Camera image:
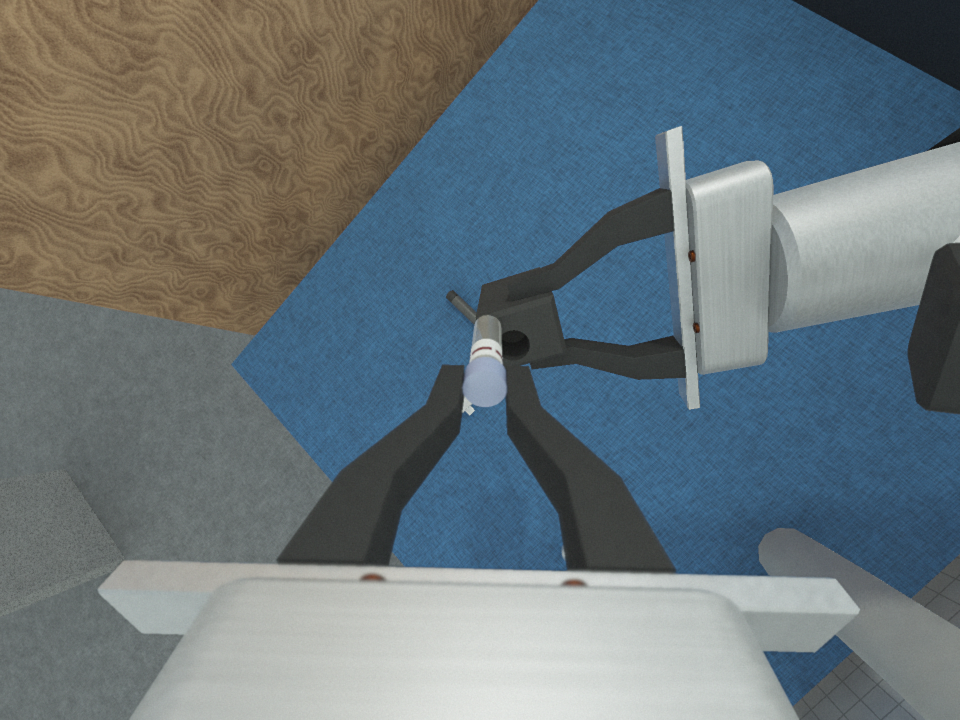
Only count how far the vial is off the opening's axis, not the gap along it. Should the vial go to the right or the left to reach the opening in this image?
The right
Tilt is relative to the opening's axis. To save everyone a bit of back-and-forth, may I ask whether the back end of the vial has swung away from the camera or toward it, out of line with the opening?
Away
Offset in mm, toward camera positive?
10 mm
